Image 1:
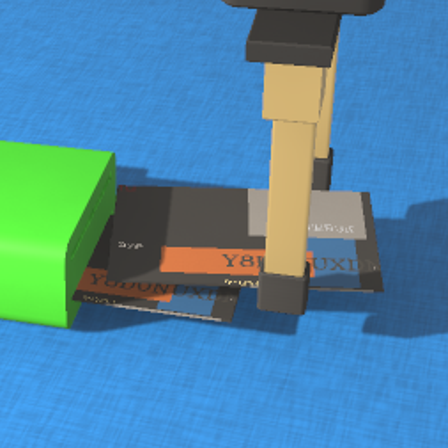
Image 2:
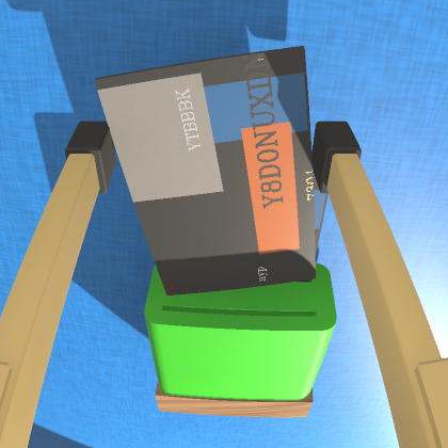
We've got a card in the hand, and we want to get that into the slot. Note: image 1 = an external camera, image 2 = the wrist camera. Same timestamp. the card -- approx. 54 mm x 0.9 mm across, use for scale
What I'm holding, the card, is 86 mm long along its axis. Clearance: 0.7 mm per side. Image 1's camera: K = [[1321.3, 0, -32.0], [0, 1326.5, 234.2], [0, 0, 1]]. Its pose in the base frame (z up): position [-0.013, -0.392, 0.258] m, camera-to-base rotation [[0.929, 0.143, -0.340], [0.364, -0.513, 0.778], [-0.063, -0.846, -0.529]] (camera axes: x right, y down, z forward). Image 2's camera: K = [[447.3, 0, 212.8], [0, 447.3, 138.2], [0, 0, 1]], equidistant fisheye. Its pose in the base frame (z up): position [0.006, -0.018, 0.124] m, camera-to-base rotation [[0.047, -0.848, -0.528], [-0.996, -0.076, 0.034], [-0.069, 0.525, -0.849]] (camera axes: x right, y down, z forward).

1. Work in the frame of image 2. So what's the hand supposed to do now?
Swing the card's tail end 9 degrees to the right, pivoting on its tip. Turn it 4 degrees clockwise, as seen from its tail end. Shift the card 5.9 mm nearer to the camera. Then push it straight in.
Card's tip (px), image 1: (112, 231)
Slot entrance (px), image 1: (92, 213)
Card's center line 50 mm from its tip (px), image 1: (263, 236)
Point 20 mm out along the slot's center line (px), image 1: (151, 220)
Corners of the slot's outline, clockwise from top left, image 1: (111, 171), (111, 177), (71, 260), (71, 254)
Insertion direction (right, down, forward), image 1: [-0.95, -0.12, 0.30]
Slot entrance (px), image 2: (239, 311)
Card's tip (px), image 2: (240, 288)
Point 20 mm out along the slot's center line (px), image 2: (241, 276)
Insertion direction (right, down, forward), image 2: [0.00, 0.85, 0.53]
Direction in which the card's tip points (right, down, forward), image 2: [0.16, 0.85, 0.51]
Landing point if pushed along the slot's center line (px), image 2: (239, 299)
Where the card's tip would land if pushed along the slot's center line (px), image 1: (92, 228)

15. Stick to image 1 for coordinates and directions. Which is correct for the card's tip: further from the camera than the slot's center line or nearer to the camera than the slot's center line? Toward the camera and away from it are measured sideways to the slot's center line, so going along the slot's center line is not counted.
Further

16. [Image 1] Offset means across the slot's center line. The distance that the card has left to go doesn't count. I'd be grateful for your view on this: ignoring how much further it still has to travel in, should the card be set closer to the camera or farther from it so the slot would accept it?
closer

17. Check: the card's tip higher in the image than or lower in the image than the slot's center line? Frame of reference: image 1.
Lower
